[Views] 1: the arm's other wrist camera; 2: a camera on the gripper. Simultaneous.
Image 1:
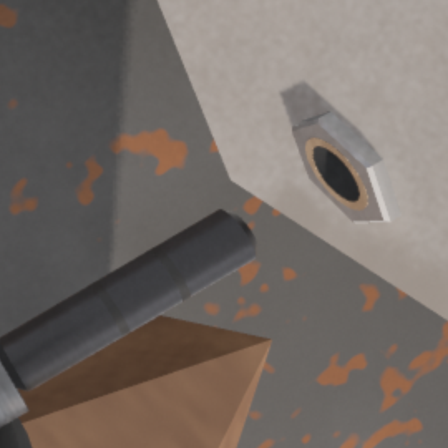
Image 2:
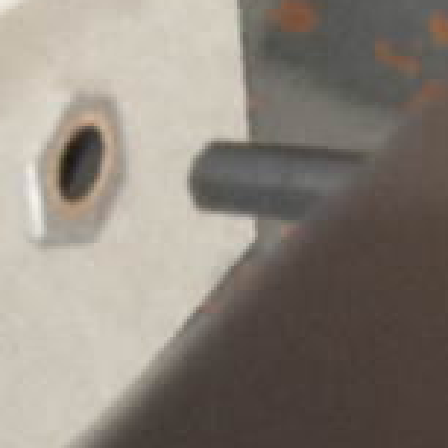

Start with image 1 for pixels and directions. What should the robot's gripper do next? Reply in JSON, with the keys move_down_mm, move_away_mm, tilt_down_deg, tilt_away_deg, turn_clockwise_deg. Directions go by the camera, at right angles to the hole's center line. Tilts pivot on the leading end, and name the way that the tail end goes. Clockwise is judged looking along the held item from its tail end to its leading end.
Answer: {"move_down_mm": -0.2, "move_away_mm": 0.0, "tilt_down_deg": 0, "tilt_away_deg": 0, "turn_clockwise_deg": 0}
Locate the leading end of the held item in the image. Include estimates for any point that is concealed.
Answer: (243, 230)
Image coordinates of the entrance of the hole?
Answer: (335, 173)
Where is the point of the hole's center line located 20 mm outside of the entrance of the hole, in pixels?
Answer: (177, 266)
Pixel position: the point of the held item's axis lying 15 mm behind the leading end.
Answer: (124, 299)
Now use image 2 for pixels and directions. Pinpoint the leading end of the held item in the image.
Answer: (200, 174)
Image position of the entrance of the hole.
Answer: (81, 163)
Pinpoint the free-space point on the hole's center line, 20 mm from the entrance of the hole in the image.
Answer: (287, 183)
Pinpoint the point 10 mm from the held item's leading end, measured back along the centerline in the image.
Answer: (306, 184)
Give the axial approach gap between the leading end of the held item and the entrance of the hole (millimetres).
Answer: 11.8
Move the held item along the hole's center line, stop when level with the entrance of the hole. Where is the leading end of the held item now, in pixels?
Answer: (80, 162)
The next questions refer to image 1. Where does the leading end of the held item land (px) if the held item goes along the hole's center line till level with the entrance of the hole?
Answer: (336, 175)
